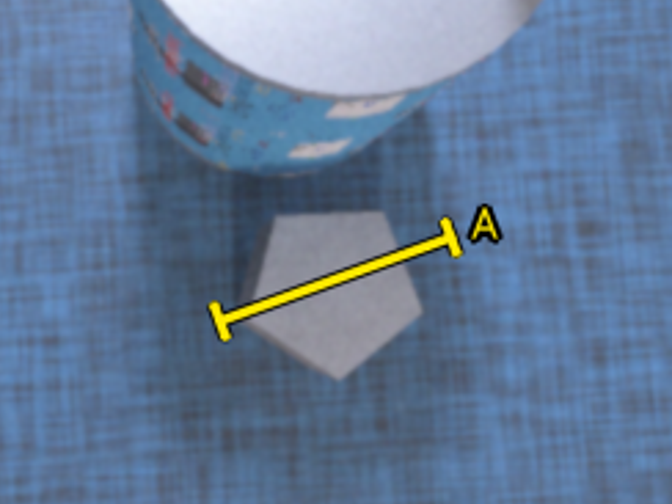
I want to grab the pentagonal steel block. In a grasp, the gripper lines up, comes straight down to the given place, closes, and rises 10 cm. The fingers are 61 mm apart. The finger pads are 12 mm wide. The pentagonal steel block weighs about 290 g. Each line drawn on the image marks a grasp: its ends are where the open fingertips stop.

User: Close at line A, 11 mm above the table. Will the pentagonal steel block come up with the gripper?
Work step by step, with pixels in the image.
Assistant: Open fingertips: [219, 321] and [450, 237]
Way in: clear.
The fingers overlap it by 28 mm from their tips.
Width at the pads: 36 mm
Once gripped, the pads press on it head-on.
Weight: about 290 g
Center of mass: [320, 289], 2 mm horizontally from the middle of where it's gripped
The pads can hold that.
Answer: Yes.
